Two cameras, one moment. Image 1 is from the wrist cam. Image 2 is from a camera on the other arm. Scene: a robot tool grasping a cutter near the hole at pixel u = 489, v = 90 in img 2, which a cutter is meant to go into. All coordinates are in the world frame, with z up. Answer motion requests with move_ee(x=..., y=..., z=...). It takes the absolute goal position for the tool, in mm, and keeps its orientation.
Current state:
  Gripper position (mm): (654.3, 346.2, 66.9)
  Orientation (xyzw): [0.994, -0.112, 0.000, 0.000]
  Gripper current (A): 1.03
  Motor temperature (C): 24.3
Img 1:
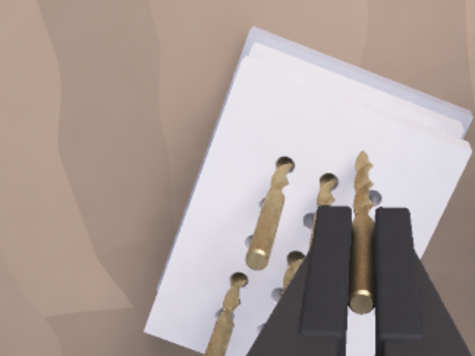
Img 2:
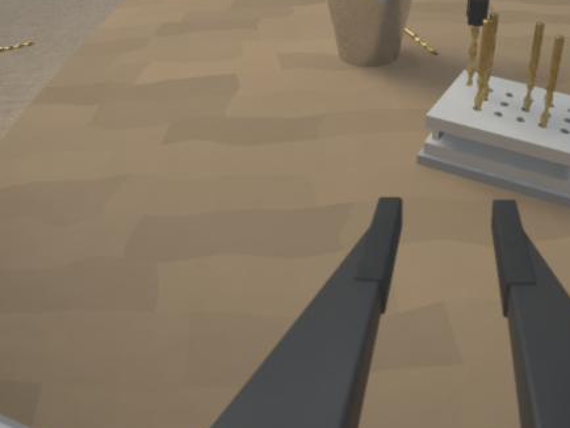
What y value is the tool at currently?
346.2

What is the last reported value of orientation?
[0.994, -0.112, 0.000, 0.000]

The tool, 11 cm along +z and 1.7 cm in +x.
move_ee(x=671.3, y=346.2, z=176.9)
